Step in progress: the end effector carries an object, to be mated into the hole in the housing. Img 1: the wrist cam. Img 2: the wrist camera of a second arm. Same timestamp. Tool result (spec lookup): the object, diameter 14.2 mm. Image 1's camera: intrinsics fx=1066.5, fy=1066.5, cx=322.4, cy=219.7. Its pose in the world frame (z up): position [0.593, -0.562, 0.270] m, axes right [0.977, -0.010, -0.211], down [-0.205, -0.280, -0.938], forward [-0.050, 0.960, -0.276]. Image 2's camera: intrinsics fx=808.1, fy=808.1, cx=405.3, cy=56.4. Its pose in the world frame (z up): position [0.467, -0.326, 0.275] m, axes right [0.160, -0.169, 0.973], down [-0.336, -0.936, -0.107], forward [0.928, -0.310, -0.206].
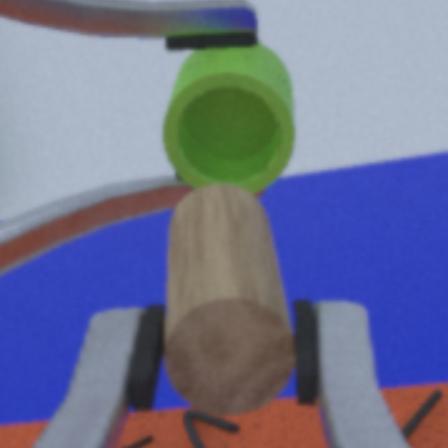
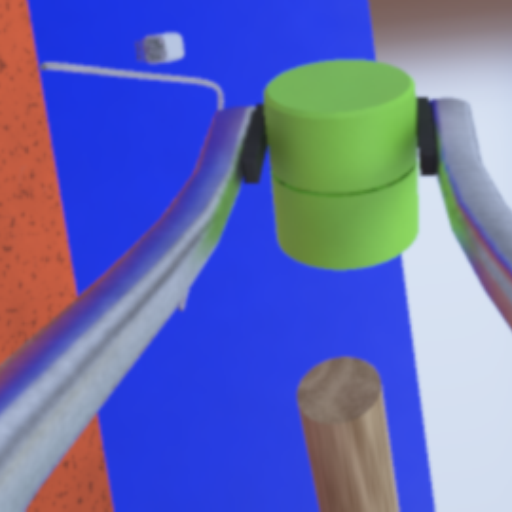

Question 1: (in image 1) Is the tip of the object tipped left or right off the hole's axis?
left
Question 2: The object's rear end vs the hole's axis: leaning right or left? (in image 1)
right
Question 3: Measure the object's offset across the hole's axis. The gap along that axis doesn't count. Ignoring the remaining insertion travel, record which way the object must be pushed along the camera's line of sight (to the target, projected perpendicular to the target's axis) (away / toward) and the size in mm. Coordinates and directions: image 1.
Toward, 3.2 mm
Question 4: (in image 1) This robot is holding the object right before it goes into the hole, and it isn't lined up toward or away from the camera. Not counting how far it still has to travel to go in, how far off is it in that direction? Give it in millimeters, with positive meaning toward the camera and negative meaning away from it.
-3.2 mm
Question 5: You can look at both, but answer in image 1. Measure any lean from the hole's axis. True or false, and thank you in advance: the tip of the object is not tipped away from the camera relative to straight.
False
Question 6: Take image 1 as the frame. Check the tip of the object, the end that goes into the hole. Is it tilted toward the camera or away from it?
Away from it
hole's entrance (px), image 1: x=228, y=136
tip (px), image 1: x=219, y=231
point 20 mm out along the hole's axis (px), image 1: x=223, y=182
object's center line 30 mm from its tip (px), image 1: x=227, y=324
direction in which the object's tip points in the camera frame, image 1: [-0.12, -0.35, 0.93]
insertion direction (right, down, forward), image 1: [-0.04, -0.41, 0.91]
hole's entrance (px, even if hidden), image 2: x=348, y=228
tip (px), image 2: x=339, y=388
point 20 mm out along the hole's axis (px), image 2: x=355, y=335
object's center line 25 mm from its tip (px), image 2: x=356, y=491
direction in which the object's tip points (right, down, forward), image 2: [-0.09, -0.91, -0.41]
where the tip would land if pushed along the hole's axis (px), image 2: x=327, y=230
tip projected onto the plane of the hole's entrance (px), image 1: x=228, y=154
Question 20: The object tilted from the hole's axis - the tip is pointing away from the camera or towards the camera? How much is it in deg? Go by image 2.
towards, 4°
